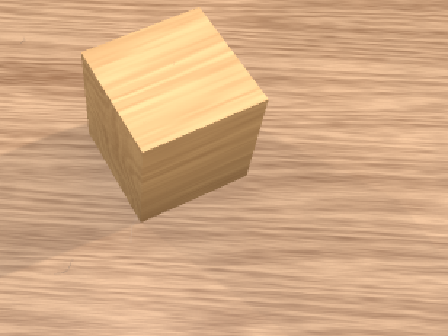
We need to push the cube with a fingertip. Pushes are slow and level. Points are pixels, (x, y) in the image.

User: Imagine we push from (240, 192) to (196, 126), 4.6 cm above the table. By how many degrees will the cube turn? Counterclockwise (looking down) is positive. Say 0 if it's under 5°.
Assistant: 0
